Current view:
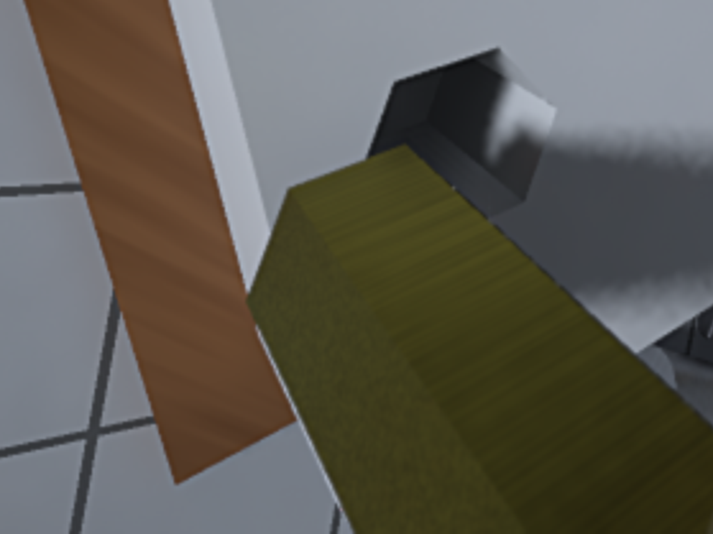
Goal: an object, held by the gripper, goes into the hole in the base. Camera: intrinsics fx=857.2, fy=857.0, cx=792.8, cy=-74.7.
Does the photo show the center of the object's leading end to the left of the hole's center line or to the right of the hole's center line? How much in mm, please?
left, 13.3 mm

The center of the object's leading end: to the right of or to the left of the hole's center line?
left

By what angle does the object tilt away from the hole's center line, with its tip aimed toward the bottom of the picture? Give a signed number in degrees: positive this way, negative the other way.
0

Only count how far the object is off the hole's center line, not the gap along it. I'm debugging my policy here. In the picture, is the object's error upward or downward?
Downward

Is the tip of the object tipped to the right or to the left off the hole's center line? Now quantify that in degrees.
0°

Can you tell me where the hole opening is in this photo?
[463, 145]

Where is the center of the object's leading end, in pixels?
[363, 243]

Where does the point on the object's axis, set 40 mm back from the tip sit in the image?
[530, 459]

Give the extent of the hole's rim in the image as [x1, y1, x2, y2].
[359, 51, 552, 240]

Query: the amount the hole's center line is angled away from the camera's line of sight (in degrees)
31°

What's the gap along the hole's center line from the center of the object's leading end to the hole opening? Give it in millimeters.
5.0 mm

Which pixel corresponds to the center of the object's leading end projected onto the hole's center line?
[480, 159]

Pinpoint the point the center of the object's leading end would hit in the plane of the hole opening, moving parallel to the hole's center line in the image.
[350, 225]

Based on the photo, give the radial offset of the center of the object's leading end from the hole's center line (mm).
14.4 mm
